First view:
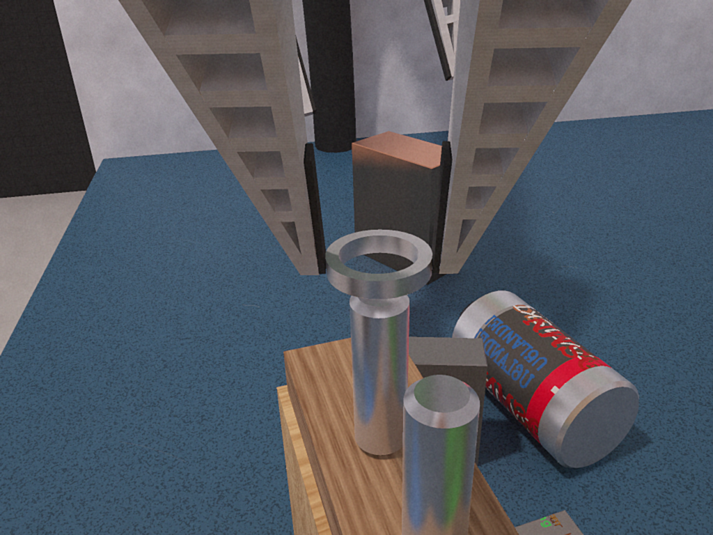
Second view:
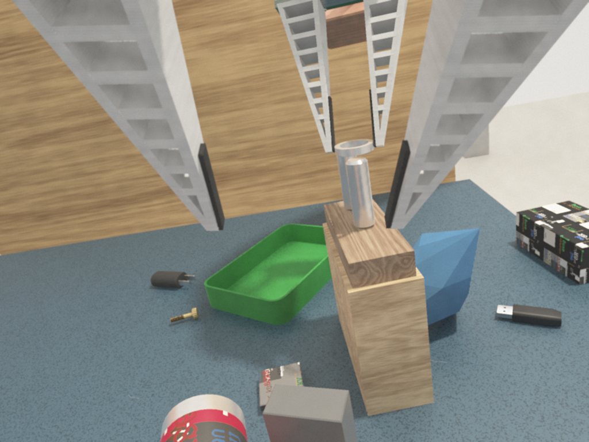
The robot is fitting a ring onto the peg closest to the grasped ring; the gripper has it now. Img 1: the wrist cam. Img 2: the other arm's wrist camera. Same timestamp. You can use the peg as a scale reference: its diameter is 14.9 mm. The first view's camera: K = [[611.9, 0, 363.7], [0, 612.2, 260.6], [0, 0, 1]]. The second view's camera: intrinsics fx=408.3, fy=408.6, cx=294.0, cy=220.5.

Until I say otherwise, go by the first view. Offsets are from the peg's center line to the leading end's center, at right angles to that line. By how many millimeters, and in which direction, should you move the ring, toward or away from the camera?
1.5 mm toward the camera
